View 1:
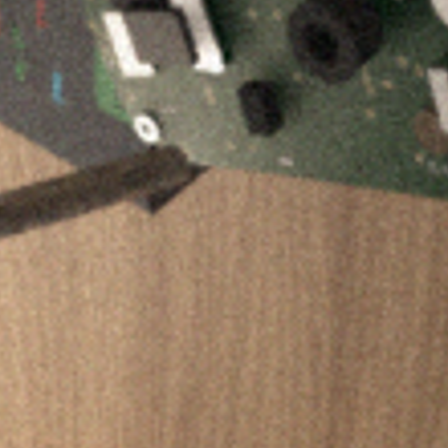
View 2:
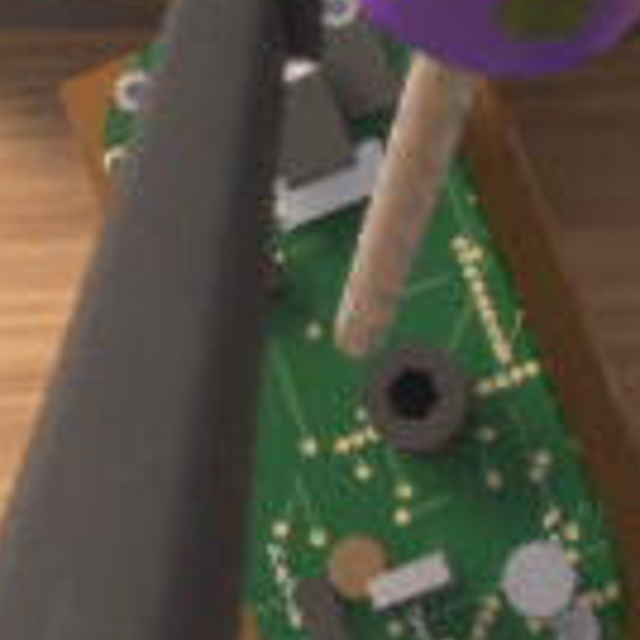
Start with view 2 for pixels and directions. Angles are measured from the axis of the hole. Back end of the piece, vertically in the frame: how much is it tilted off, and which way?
6°, up
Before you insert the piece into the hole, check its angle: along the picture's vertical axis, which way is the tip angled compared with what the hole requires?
Down
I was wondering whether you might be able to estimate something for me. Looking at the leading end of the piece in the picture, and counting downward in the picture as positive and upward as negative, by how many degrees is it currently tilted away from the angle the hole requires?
+6°
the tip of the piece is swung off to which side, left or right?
left
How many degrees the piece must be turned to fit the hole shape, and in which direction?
21° counterclockwise
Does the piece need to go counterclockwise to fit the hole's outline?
Yes
